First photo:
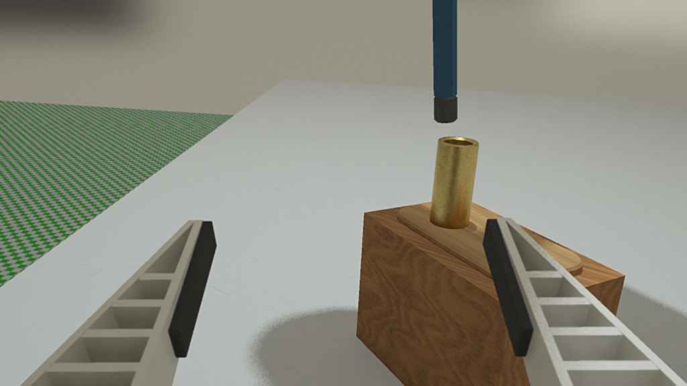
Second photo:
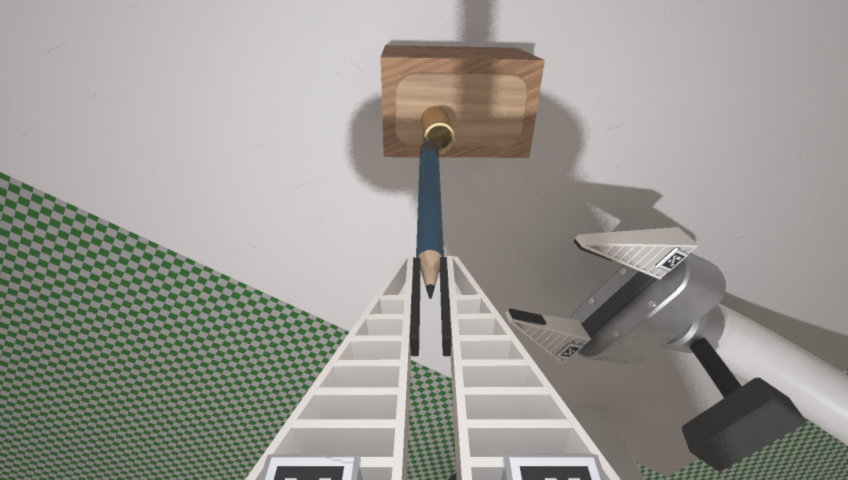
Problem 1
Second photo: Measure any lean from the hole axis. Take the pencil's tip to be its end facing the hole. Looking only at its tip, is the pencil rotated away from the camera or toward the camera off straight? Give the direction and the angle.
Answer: Toward the camera, 5.0°

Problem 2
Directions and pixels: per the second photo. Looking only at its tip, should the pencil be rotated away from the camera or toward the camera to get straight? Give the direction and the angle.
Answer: Away from the camera, 5.0°

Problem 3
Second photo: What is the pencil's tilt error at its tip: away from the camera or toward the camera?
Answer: The tip is off by 5.0° toward the camera.

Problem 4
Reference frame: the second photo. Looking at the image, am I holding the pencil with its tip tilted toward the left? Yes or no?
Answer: No

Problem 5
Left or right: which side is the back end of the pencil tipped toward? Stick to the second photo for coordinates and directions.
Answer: Left

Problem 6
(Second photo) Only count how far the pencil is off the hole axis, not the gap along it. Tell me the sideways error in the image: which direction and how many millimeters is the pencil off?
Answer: Left, 6 mm

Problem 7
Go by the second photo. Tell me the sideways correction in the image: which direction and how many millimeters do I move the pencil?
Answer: Right, 6 mm

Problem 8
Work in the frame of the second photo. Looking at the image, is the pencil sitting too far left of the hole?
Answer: Yes

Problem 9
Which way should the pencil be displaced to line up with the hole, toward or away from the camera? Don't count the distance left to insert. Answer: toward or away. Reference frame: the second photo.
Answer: toward
